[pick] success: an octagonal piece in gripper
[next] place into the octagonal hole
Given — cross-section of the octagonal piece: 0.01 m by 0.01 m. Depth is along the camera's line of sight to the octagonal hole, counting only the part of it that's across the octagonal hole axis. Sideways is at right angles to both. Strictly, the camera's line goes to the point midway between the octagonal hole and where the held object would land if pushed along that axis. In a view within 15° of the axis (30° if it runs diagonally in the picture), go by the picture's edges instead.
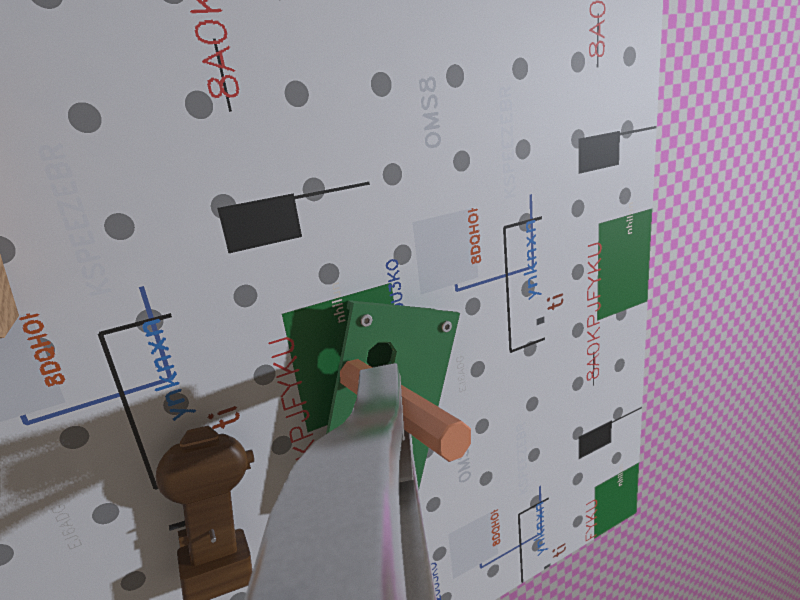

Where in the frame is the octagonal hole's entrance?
x=381, y=357
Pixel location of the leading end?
x=352, y=373
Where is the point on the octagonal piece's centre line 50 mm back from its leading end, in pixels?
x=436, y=429
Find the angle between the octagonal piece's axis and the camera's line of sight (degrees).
32 deg
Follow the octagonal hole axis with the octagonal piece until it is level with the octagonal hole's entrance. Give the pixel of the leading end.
x=350, y=371
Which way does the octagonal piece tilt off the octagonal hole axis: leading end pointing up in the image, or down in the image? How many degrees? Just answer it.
Down, 6 deg
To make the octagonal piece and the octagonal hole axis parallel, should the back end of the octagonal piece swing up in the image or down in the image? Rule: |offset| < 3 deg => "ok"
Down
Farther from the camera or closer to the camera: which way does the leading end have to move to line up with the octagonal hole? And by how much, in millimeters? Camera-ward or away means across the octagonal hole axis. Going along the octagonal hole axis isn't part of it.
Farther, 6 mm
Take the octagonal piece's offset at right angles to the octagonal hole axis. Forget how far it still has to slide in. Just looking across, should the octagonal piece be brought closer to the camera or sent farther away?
farther away
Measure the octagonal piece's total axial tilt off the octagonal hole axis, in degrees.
6 deg
